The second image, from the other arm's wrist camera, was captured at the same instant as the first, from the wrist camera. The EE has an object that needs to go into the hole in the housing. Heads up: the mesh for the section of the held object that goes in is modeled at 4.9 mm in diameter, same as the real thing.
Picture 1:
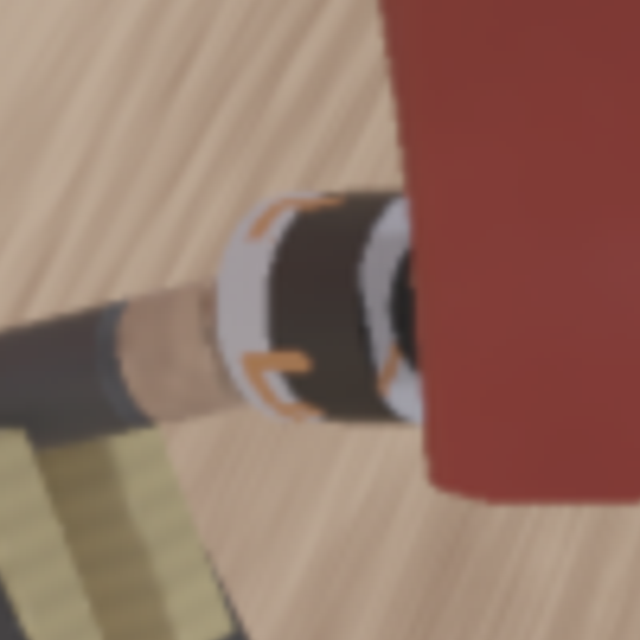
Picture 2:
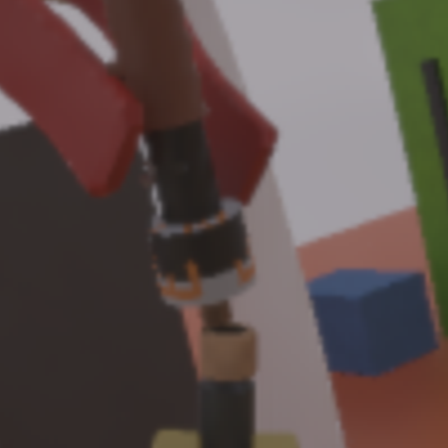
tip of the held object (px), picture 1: (230, 308)
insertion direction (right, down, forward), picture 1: [-0.88, 0.17, 0.44]
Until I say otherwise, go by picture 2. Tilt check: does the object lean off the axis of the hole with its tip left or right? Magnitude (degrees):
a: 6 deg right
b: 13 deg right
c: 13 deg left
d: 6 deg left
b
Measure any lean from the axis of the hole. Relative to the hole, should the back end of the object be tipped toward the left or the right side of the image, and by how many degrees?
Toward the right side, 13 degrees
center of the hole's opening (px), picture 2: (227, 329)
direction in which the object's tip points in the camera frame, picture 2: [0.22, 0.89, 0.40]
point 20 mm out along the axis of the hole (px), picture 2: (229, 198)
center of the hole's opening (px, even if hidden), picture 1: (242, 339)
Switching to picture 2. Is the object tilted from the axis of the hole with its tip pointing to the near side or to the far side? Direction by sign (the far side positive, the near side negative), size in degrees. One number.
9
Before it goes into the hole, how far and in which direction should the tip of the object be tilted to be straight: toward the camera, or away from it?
9° toward the camera
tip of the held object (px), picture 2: (217, 320)
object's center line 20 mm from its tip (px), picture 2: (189, 198)
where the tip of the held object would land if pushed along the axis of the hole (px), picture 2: (217, 325)
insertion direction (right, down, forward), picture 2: [0.00, 0.96, 0.28]
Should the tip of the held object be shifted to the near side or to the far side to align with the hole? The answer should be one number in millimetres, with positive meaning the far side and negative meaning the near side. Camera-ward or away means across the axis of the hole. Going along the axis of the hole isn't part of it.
-2
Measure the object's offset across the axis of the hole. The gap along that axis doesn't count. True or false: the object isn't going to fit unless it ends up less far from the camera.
True
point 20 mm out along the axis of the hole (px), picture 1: (507, 277)
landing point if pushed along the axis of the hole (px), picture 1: (220, 310)
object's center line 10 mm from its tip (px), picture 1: (346, 307)
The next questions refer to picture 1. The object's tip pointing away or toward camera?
away
